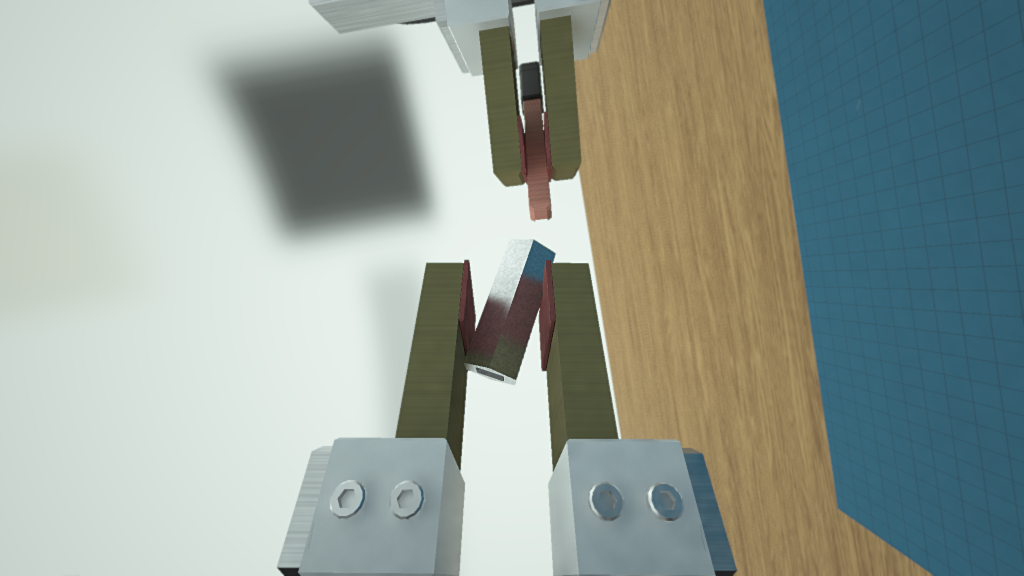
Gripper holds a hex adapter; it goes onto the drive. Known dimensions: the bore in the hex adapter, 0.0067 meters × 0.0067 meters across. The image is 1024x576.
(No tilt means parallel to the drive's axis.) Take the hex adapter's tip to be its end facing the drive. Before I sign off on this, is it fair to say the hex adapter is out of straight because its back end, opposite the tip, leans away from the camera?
Yes

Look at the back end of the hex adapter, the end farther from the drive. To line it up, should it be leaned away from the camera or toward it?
Toward it

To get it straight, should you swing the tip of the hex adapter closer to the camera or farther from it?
farther

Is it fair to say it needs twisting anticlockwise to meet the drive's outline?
Yes

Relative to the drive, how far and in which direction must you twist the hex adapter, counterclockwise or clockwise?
Twist it 11° counterclockwise.

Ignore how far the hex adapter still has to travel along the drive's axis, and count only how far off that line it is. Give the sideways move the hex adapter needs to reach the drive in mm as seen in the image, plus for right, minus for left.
+3.1 mm

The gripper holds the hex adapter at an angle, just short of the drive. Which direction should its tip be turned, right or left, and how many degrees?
Left, 19 degrees

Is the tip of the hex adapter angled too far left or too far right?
Too far right
